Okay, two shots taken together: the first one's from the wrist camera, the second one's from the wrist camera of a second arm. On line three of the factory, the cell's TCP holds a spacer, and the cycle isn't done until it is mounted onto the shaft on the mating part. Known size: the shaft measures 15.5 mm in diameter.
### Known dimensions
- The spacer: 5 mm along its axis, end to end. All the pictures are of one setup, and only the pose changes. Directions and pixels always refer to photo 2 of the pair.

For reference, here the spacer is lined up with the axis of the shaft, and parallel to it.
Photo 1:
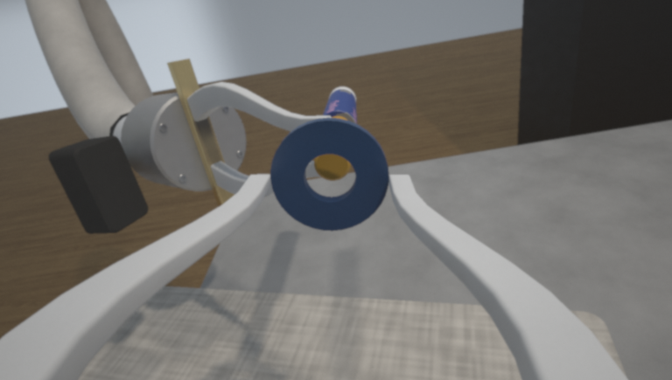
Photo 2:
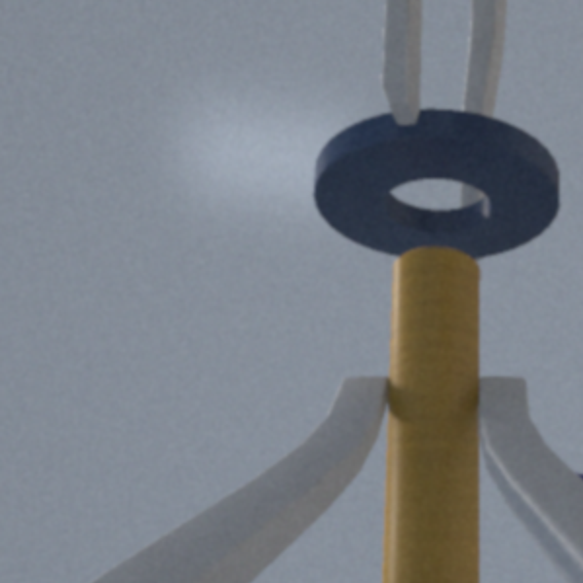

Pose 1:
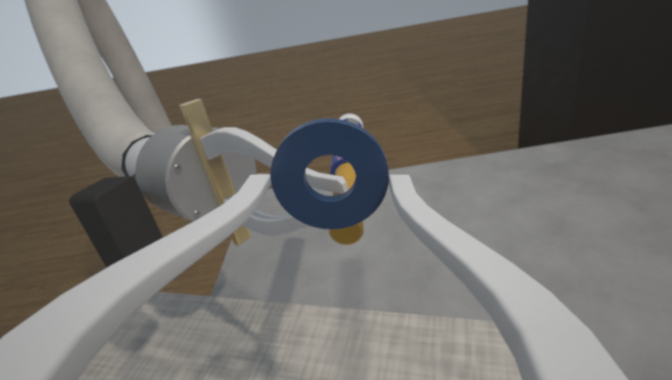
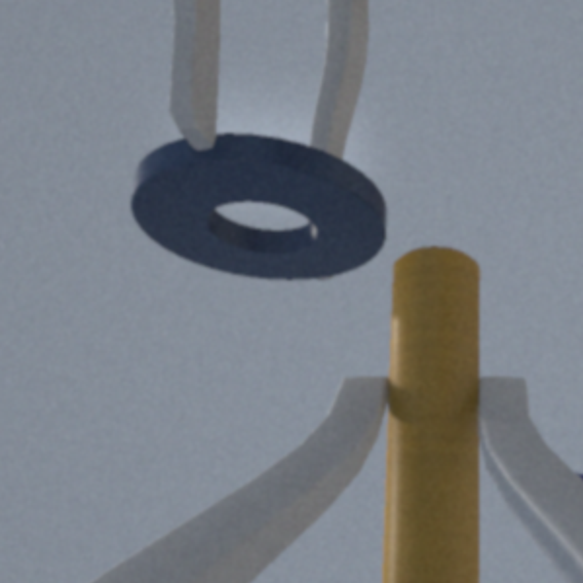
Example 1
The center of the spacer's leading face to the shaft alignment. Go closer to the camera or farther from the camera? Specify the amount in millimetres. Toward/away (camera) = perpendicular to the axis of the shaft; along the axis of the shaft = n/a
6.2 mm closer
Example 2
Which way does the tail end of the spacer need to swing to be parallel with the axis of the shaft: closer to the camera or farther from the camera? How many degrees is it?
0.0°
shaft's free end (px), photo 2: [436, 262]

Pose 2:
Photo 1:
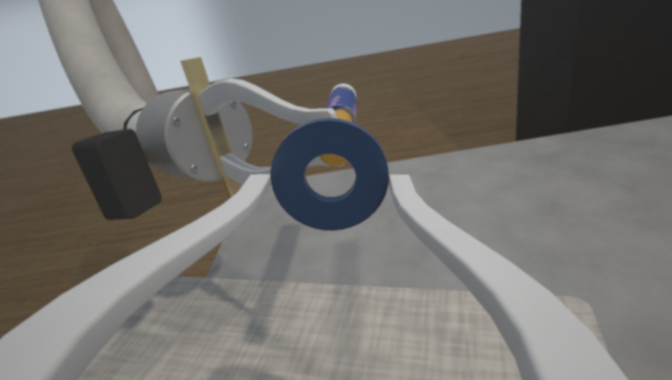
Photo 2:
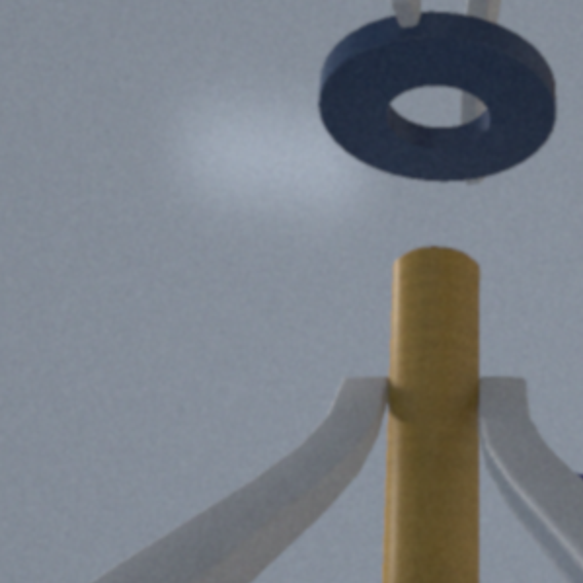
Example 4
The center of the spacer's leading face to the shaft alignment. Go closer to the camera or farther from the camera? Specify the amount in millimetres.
0.1 mm farther
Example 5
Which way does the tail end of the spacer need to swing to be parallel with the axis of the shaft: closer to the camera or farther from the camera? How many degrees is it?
0.2° closer
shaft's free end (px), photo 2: [436, 262]
